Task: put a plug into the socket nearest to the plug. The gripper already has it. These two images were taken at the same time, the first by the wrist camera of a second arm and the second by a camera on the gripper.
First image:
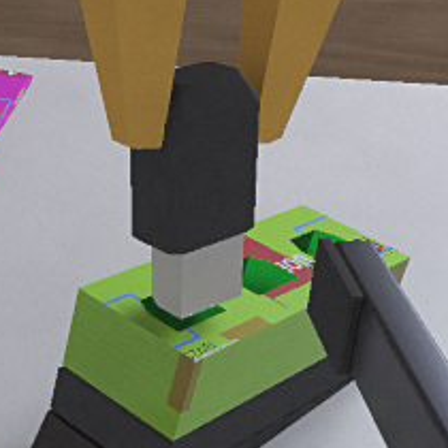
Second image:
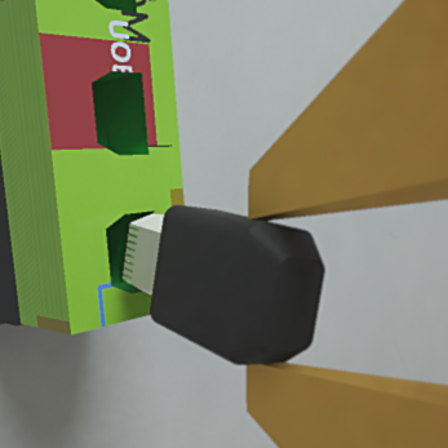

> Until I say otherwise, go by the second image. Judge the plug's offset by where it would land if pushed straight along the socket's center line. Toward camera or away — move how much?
2.1 mm toward the camera.
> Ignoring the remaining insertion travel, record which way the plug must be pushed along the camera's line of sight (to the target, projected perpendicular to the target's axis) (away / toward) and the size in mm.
Toward, 2.1 mm
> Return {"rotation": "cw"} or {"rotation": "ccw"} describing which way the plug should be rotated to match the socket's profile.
{"rotation": "ccw"}
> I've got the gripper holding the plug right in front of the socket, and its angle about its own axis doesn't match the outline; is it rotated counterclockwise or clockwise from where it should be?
It's rotated 10.6° clockwise from where it should be.
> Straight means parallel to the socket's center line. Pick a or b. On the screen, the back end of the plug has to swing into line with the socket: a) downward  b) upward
b
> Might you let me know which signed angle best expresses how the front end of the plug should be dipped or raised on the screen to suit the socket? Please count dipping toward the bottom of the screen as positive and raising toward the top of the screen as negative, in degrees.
+8.1°
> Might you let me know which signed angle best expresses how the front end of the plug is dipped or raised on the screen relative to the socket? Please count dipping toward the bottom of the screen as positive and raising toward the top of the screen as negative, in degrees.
-8.1°
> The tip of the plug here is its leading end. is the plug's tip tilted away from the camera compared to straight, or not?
yes
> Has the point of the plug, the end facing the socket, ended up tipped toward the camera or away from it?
Away from it
